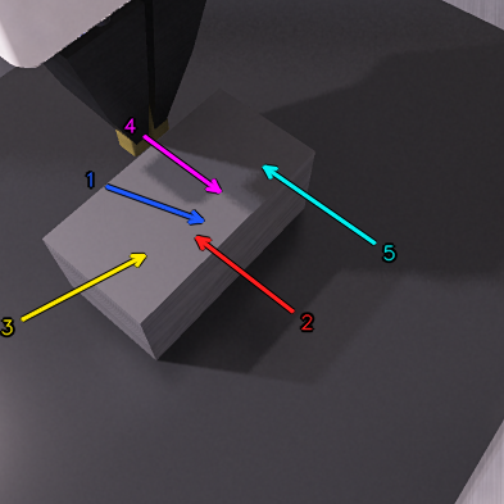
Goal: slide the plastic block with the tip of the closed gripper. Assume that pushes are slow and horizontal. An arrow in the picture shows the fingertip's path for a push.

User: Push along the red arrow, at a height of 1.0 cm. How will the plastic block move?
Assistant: It slides along with almost no turn.
